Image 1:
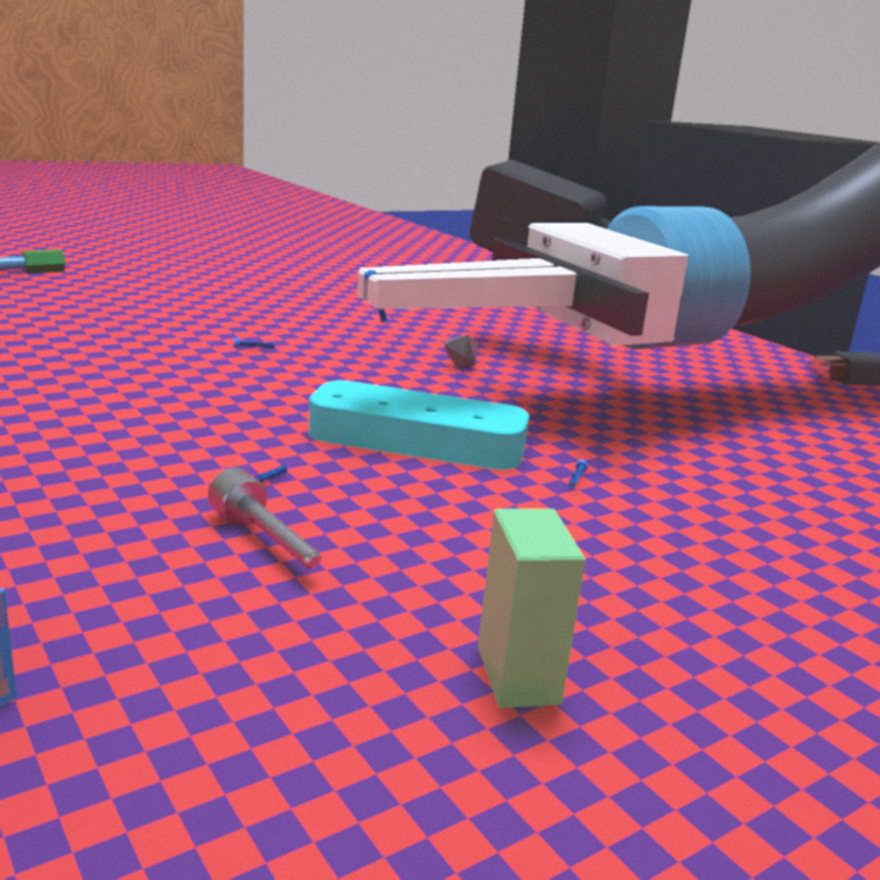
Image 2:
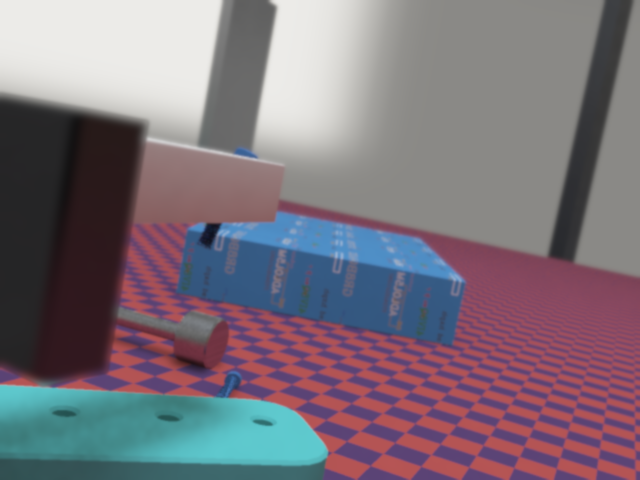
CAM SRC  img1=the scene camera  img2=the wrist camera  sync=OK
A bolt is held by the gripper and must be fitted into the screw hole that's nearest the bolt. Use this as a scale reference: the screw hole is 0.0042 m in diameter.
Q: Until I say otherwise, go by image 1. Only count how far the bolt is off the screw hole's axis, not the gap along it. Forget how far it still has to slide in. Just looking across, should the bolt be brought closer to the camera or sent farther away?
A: farther away

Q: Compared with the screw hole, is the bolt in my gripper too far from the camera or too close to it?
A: It's too close to the camera.

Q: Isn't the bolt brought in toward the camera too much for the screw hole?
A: Yes

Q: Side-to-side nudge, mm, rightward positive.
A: 2 mm

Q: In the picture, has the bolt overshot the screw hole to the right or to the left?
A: It has overshot to the left.

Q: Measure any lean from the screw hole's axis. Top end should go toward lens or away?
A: away

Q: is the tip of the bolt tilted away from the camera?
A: yes

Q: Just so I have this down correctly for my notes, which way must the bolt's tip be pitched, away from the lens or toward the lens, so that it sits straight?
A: Toward

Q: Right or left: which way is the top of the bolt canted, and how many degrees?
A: Left, 19 degrees

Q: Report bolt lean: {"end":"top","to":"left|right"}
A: {"end":"top","to":"left"}

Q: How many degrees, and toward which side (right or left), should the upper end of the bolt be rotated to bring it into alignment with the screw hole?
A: 19° to the right
